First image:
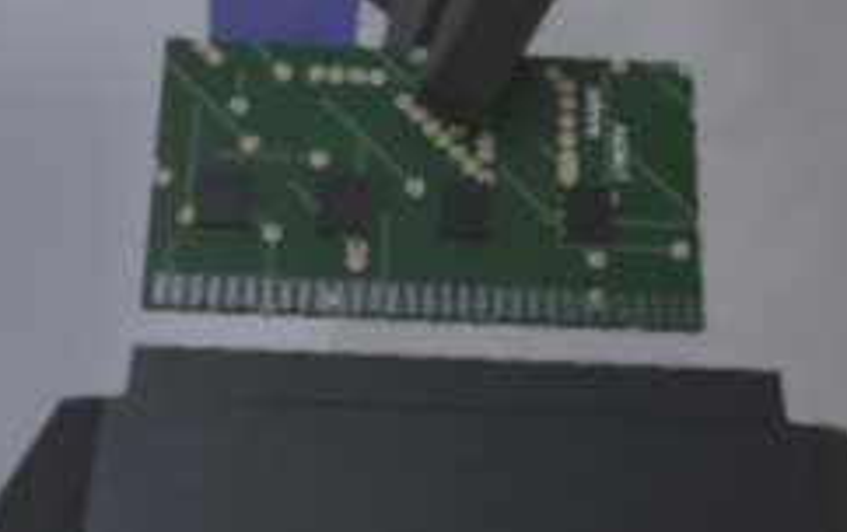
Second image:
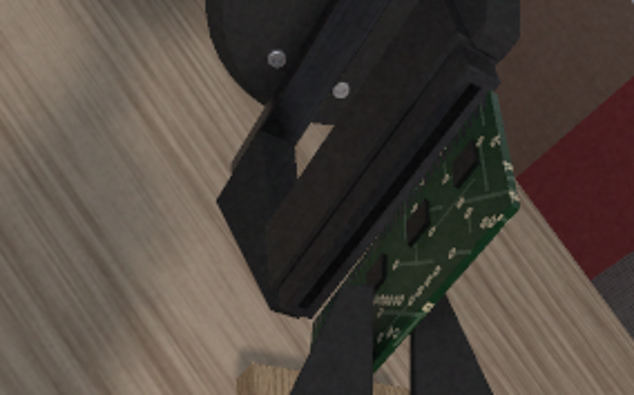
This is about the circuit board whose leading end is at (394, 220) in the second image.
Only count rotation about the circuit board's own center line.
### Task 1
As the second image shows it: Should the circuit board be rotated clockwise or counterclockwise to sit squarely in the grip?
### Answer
Counterclockwise

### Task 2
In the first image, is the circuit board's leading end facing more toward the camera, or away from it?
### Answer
Toward

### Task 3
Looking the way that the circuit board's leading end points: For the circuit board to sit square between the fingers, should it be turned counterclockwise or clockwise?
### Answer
Counterclockwise

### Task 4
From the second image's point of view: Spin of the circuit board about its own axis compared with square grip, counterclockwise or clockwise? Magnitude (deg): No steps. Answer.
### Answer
Clockwise, 29°
